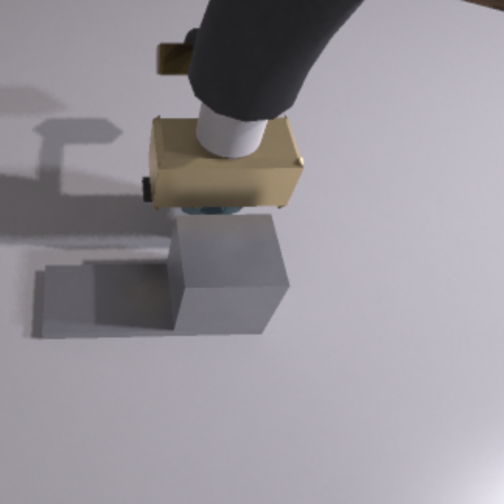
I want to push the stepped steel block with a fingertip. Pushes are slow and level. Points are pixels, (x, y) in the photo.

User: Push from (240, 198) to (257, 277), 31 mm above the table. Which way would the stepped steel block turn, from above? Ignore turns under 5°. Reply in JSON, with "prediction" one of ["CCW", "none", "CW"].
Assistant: {"prediction": "CW"}
